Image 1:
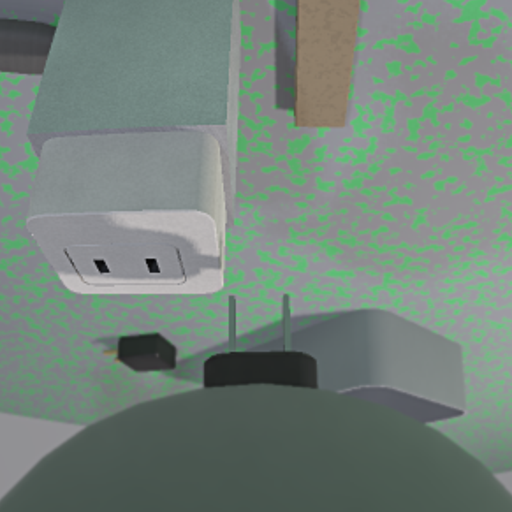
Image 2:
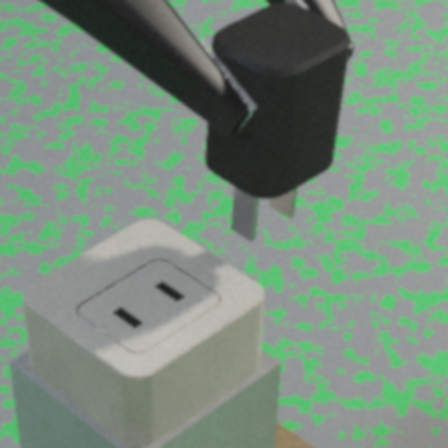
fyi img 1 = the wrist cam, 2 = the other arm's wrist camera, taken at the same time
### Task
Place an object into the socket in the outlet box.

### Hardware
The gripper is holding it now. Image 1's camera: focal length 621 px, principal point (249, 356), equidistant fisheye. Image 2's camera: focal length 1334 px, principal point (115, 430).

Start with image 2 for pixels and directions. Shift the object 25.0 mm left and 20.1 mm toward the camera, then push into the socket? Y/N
No. Swing the object's rear end 2° left, pivoting on its tip. Then make that move, and slide it straight in.

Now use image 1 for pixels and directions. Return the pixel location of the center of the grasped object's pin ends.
(258, 299)

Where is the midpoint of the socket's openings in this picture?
(126, 265)

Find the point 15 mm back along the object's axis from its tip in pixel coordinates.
(260, 359)

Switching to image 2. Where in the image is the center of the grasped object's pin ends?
(262, 223)

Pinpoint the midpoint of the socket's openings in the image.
(149, 304)

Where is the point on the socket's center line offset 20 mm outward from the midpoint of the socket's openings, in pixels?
(147, 232)

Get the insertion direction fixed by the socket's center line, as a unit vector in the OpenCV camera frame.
[0.03, 0.69, 0.72]

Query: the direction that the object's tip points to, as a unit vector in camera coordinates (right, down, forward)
[0.00, 0.69, 0.72]

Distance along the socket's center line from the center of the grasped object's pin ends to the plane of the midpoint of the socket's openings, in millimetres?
7.1 mm

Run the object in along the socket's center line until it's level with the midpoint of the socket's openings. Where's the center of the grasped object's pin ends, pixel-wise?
(261, 248)

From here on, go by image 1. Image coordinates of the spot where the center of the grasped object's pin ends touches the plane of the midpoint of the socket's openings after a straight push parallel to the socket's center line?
(259, 272)
